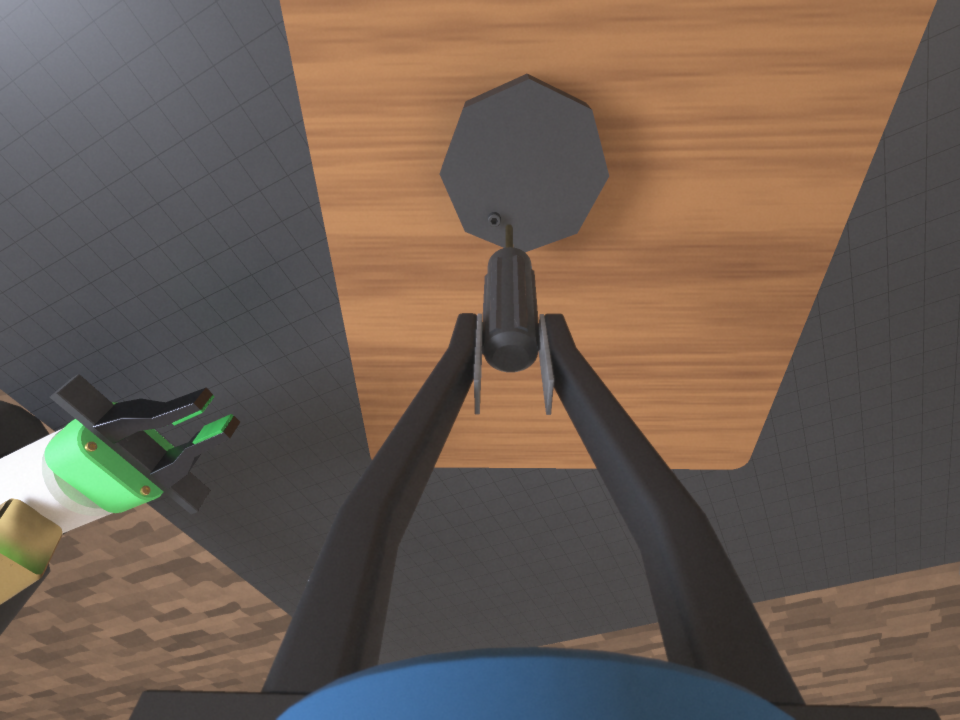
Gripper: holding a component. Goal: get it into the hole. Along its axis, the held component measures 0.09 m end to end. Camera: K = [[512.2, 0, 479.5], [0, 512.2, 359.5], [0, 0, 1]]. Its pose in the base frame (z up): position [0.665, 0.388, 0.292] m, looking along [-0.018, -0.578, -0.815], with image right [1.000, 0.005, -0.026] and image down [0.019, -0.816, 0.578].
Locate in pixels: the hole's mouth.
[494, 221]
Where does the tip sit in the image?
[509, 227]
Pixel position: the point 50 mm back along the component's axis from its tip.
[509, 288]
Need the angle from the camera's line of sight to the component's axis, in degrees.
27 degrees
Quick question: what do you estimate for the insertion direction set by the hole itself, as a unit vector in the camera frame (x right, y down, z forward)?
[0.03, -0.58, 0.82]
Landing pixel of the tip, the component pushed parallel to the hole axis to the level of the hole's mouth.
[508, 214]
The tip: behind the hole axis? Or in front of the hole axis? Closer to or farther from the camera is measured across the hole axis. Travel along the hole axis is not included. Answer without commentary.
In front
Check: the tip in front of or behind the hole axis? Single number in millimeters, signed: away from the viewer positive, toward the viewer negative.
-2.9
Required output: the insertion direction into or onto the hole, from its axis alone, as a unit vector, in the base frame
[0.00, 0.00, -1.00]
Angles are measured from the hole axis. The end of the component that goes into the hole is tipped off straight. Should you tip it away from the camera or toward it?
away
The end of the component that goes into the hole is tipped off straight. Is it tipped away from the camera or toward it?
toward
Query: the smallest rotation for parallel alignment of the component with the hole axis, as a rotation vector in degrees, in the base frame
[-6, 1, 0]
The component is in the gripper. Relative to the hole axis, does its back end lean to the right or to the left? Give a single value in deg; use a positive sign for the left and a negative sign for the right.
1
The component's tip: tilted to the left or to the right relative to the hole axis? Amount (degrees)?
Right, 1 degree
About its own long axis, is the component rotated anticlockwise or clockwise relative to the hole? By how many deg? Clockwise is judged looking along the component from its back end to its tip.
Hard to tell from this view: probably between 13 degrees clockwise and 22 degrees anticlockwise. I'd look again from closer, or from another side.
